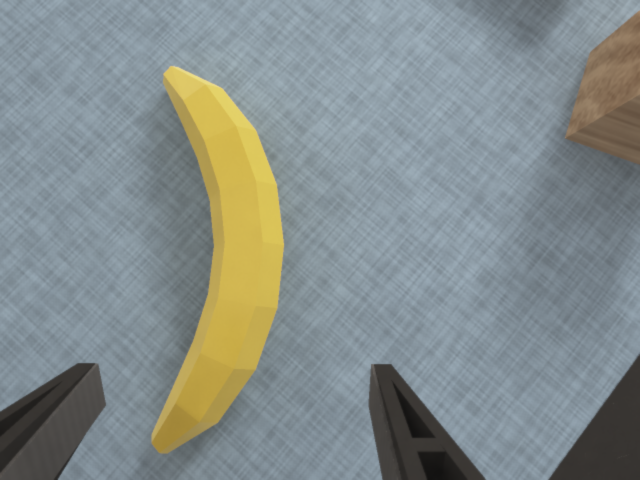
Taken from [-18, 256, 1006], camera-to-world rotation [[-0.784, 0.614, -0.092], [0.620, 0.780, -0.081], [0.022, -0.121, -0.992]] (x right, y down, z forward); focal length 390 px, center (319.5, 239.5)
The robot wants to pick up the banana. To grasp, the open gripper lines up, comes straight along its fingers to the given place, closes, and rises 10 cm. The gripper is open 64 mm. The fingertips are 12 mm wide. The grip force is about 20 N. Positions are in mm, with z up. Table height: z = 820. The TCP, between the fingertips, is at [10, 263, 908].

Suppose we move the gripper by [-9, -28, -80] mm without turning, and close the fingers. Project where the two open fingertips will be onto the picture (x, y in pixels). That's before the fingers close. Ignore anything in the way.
[177, 277] and [319, 278]

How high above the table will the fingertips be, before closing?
9 mm

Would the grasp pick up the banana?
Yes

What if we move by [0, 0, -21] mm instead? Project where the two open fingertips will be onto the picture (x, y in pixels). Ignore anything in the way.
[140, 367] and [357, 367]
